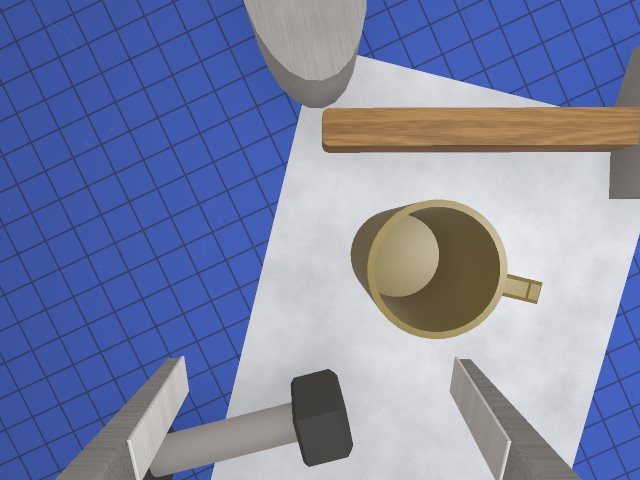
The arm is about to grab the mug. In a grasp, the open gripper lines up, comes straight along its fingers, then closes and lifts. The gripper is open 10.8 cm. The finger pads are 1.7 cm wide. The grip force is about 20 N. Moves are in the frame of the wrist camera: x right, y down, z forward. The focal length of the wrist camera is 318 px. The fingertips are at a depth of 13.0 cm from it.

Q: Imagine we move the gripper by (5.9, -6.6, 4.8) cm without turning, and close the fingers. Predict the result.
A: It's held firmly, and lifts cleanly.

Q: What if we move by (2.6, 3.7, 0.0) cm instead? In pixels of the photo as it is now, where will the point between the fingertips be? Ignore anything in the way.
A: (381, 463)

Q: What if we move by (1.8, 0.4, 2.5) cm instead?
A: (356, 361)

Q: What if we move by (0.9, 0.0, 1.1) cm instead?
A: (340, 363)

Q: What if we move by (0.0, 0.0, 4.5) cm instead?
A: (319, 339)
